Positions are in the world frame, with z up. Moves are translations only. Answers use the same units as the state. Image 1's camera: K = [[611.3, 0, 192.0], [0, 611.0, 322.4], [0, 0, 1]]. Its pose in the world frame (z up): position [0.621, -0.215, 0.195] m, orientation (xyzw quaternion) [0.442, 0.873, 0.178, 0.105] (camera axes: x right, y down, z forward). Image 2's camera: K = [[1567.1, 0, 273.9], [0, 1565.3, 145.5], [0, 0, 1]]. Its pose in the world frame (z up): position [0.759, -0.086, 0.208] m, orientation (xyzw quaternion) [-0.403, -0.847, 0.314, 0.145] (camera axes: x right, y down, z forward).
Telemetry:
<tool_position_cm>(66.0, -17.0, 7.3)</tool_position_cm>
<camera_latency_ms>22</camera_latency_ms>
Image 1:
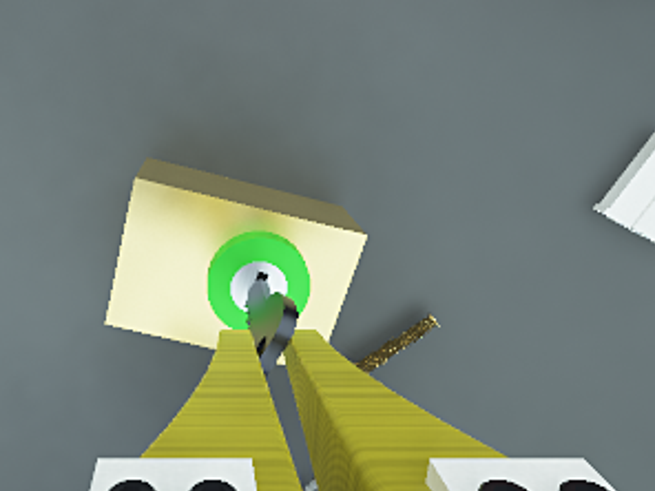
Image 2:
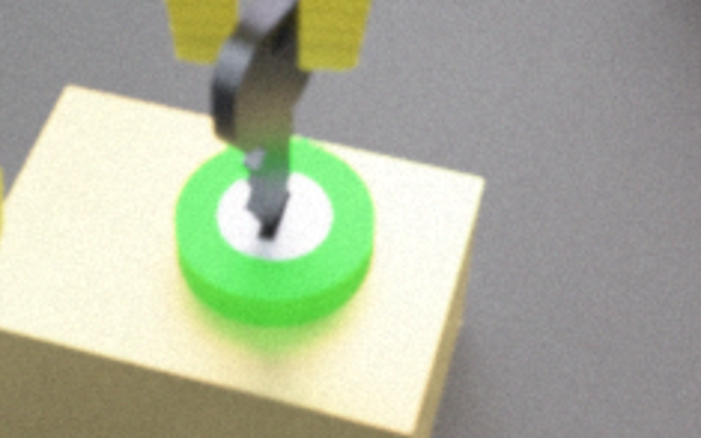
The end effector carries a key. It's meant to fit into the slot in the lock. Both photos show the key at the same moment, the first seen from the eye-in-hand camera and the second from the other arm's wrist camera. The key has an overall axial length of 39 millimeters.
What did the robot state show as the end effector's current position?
(66.0, -17.0, 7.3)
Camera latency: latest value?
22 ms
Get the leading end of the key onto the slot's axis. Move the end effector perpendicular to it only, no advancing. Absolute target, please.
(65.9, -16.9, 7.3)
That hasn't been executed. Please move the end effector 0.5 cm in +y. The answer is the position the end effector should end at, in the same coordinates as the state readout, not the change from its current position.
(66.0, -16.5, 7.3)
